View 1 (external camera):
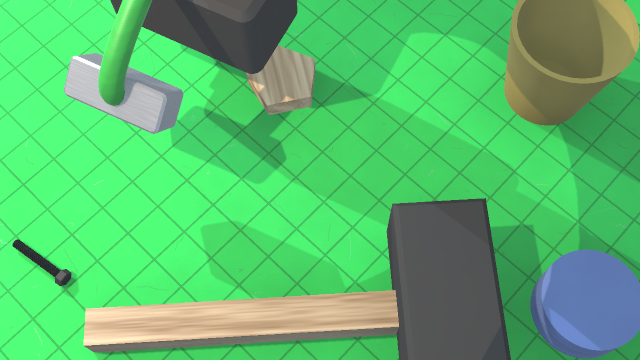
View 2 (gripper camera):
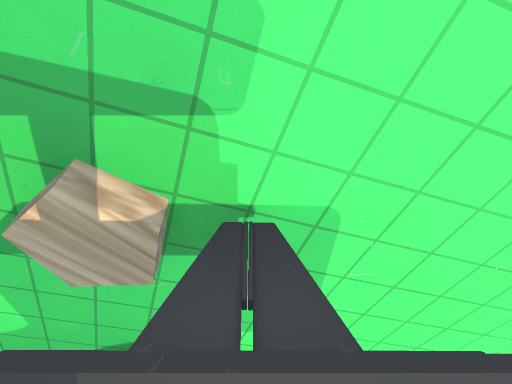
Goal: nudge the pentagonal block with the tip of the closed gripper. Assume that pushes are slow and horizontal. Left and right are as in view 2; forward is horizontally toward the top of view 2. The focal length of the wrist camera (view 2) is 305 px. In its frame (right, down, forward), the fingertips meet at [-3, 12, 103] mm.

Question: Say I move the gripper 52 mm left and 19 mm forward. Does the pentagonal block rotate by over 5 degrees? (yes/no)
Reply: yes

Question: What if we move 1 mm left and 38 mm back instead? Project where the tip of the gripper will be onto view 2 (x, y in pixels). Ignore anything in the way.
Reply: [248, 288]

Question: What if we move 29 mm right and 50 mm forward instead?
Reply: [367, 79]

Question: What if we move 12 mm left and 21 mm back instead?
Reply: [216, 264]

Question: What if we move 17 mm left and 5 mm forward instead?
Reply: [195, 216]
